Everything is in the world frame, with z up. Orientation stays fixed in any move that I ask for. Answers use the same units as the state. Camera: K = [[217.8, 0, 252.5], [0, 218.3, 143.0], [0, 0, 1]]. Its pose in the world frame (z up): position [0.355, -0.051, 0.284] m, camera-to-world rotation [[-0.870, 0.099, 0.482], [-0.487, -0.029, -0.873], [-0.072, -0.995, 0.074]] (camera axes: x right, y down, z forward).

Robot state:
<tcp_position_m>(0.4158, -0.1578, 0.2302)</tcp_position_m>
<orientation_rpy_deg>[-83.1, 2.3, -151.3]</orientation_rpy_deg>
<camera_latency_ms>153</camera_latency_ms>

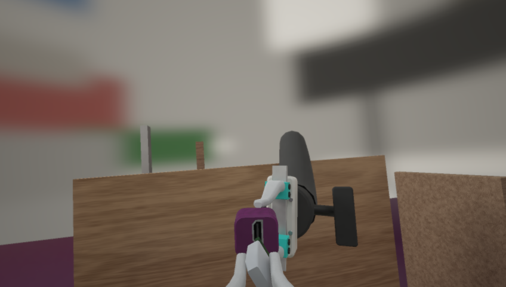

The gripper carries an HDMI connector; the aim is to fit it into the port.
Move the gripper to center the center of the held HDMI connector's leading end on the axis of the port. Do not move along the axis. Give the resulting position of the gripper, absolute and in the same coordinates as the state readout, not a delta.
(0.4174, -0.1565, 0.2335)
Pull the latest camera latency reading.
153 ms
